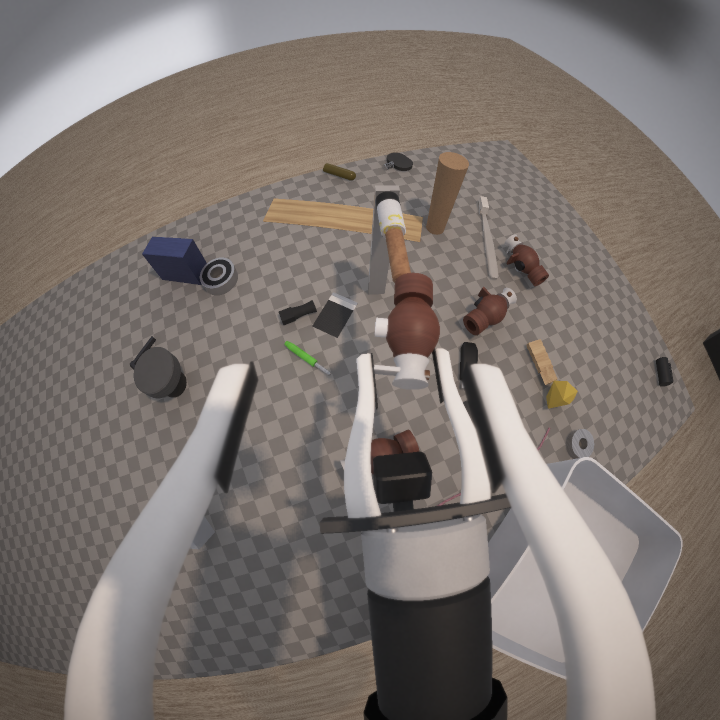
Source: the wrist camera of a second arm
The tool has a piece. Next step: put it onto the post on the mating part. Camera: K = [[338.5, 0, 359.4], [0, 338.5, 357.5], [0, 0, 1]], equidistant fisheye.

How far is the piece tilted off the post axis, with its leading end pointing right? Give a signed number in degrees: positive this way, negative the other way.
+10

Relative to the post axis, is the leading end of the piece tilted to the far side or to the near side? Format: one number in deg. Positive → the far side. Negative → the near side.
+3

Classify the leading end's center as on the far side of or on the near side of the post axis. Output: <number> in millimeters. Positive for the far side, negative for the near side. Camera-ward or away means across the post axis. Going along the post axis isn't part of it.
-0.6

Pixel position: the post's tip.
[402, 280]

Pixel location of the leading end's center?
[413, 283]

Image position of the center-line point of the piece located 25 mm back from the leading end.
[412, 320]

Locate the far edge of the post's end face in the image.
[403, 284]

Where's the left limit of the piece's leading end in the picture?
[395, 284]

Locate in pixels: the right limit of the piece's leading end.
[432, 283]

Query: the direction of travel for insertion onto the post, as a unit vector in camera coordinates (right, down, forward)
[-0.08, -0.93, 0.35]

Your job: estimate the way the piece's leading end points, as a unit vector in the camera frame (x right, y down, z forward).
[0.10, -0.93, 0.36]

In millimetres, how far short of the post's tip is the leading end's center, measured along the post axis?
3.9 mm

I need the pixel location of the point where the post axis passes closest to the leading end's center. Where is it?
[403, 285]

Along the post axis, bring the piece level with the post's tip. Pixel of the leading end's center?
[412, 278]
